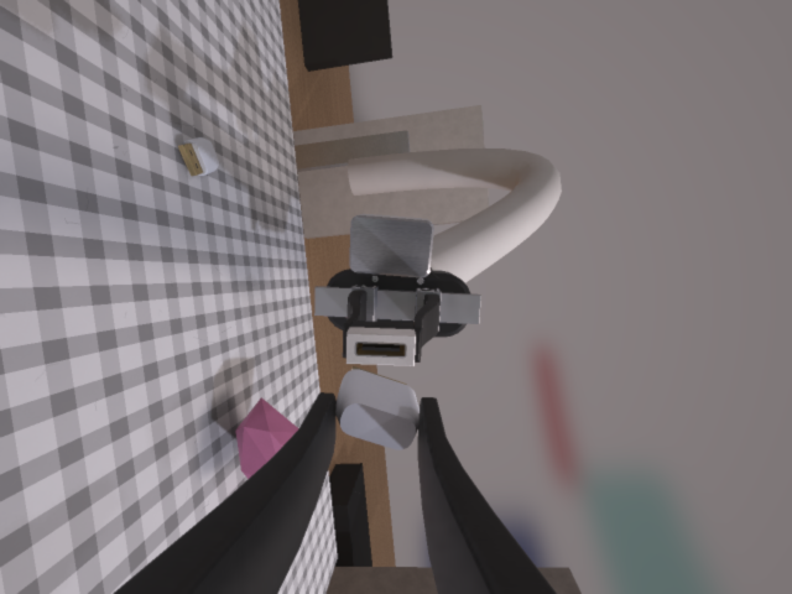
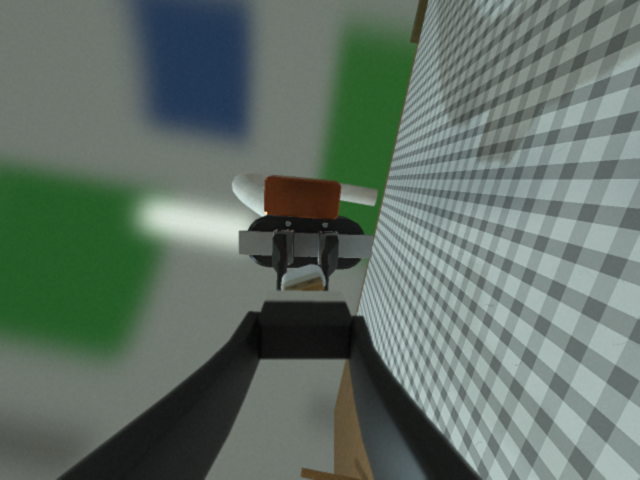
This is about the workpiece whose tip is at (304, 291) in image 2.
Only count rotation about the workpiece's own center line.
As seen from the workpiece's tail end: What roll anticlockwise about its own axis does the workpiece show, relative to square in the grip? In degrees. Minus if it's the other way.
-18
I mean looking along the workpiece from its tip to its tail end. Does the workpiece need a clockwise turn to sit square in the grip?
yes
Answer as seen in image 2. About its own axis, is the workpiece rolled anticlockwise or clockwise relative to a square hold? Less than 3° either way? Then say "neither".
anticlockwise
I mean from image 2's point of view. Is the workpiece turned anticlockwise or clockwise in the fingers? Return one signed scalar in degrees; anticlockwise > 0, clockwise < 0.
18
